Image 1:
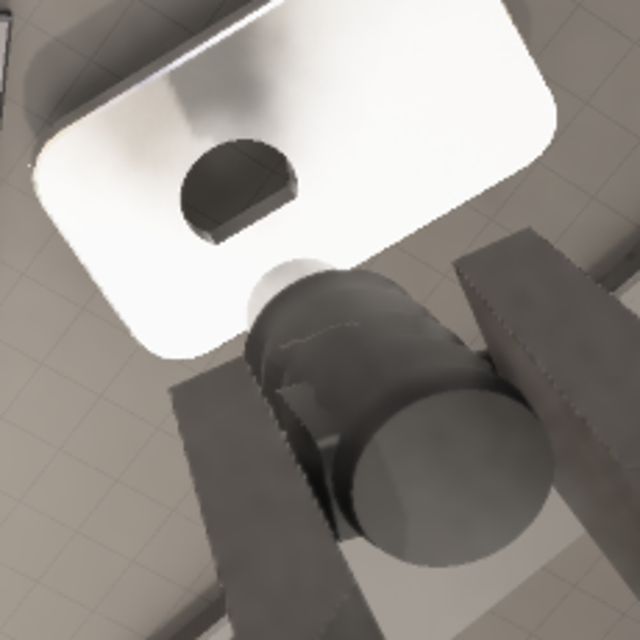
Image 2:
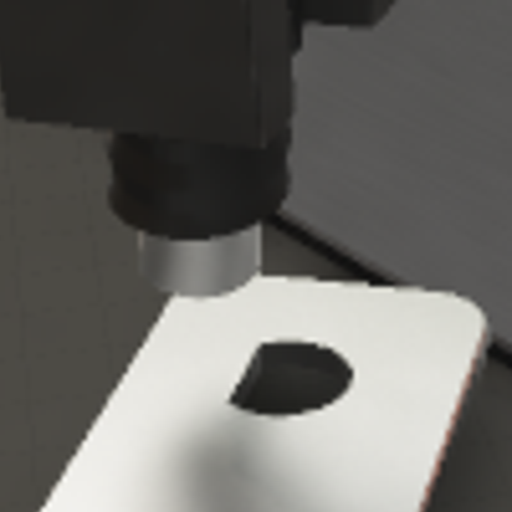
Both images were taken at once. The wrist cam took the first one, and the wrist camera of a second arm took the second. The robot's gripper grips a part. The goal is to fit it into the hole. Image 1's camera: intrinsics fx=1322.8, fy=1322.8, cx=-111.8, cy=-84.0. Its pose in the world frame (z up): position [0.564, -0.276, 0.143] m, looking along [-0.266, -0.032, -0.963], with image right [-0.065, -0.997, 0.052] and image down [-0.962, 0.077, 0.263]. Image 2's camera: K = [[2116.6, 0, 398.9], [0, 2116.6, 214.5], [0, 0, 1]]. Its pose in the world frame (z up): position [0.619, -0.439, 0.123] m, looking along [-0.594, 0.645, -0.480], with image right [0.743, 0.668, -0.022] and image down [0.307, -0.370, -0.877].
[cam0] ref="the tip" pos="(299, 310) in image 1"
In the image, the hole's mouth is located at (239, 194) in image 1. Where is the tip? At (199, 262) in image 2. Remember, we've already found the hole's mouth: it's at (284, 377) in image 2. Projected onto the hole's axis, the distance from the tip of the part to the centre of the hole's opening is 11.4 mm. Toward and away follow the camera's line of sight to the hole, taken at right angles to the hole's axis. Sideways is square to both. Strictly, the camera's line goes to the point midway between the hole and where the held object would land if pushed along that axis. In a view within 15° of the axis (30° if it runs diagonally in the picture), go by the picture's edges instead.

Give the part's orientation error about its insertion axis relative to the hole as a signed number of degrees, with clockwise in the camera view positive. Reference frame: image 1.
19°
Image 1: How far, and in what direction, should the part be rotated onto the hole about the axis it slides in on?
19 degrees counterclockwise
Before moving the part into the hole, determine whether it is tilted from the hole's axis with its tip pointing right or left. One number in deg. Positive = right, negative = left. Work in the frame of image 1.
-6
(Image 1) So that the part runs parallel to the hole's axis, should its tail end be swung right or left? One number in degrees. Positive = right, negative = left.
-6
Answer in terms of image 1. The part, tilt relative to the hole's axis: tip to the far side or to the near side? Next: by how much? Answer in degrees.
6 degrees to the far side
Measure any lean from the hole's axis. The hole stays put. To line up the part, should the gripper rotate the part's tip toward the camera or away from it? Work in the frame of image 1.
Rotate the tip 6° toward the camera.
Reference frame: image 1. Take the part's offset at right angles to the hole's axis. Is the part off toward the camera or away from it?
away
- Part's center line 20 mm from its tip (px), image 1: (383, 401)
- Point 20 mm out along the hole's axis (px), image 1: (301, 289)
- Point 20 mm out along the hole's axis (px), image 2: (274, 198)
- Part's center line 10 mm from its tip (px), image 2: (199, 177)
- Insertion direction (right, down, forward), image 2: [0.02, 0.88, 0.48]
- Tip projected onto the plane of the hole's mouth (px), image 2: (206, 361)
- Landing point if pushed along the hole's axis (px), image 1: (264, 255)
